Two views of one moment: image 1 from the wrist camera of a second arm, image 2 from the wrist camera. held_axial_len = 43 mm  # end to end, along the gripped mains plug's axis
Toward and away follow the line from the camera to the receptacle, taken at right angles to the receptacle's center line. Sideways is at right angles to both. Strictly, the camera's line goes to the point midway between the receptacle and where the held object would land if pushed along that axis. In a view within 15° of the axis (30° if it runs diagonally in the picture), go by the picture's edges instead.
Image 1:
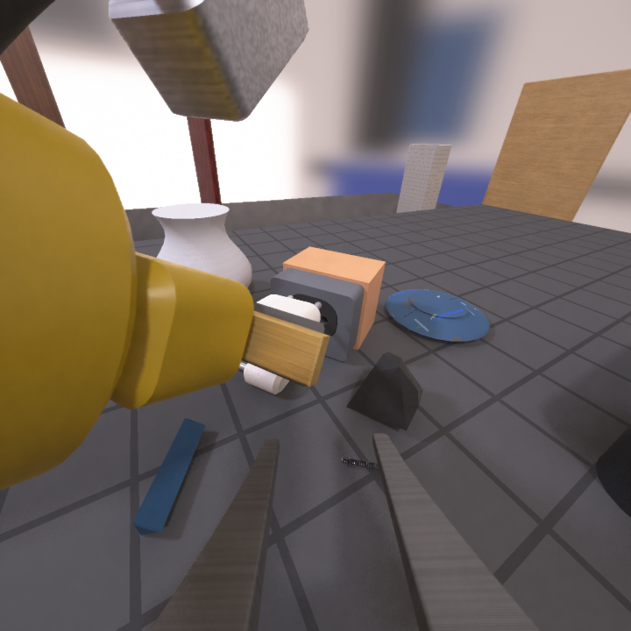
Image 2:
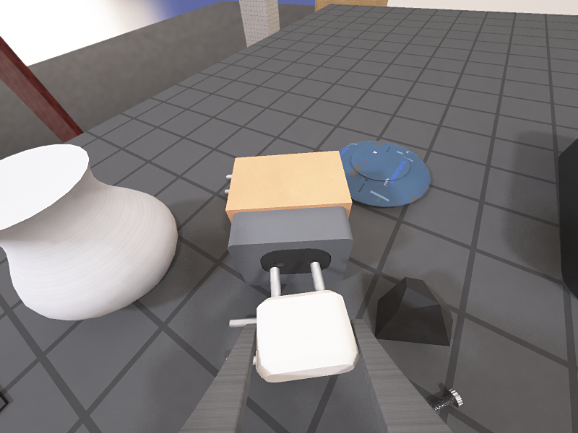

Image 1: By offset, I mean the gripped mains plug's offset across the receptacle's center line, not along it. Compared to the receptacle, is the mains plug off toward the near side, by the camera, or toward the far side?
Toward the near side, 14 mm.

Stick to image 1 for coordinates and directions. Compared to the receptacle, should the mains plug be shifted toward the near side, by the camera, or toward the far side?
Toward the far side, 14 mm.

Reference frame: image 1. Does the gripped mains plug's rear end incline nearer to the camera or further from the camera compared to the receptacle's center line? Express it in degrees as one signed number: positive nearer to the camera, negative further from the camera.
+11

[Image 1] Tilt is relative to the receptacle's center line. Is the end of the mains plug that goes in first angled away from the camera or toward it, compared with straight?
away

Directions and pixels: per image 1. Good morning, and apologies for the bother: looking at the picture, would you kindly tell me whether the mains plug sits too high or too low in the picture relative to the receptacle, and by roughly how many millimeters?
Too high, by 10 mm
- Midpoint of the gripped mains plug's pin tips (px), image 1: [304, 301]
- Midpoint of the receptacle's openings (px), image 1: [311, 316]
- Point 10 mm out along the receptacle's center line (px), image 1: [304, 323]
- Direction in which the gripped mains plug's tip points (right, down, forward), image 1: [0.37, -0.32, 0.87]
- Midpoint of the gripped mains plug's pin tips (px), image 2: [294, 266]
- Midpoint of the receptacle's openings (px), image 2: [295, 263]
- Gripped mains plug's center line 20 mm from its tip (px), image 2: [300, 307]
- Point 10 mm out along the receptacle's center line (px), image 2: [296, 280]
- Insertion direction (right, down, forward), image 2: [-0.03, -0.79, 0.61]
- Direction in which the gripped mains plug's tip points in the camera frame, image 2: [-0.10, -0.66, 0.74]
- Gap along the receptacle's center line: 10 mm
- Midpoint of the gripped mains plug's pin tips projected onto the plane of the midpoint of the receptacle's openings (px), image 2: [293, 247]
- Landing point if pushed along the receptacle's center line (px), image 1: [311, 294]

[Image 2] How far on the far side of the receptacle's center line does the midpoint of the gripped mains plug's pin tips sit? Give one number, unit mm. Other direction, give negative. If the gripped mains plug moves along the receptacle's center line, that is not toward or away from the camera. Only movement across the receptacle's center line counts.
-17

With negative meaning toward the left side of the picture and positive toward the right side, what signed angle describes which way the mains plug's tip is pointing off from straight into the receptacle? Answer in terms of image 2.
-5°

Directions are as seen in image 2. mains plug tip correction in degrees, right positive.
5
